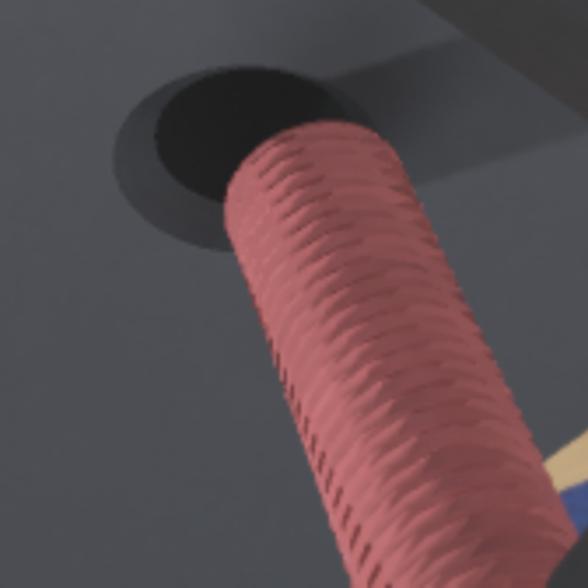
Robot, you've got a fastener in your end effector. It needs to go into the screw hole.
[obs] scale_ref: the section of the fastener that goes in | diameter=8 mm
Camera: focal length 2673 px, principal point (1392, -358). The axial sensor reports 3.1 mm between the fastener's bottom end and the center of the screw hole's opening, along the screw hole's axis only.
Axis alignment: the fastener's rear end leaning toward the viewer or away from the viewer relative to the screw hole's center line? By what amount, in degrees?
toward, 14.0°
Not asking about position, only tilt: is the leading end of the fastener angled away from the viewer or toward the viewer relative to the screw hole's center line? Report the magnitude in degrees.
away, 14.0°
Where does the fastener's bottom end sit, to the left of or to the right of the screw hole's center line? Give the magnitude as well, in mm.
right, 2.9 mm
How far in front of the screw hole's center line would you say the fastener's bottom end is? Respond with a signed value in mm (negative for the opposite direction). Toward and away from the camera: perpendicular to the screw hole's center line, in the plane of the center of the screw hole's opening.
+1.3
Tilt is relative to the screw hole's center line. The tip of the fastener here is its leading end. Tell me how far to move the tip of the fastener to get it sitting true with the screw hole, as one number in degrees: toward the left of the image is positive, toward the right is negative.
-15.1°
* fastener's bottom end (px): (313, 192)
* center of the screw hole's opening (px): (250, 161)
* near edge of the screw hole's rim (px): (262, 91)
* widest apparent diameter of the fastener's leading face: 183 px
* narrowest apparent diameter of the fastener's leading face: 139 px
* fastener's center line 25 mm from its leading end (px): (448, 518)
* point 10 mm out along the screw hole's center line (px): (222, 319)
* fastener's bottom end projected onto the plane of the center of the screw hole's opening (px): (320, 146)
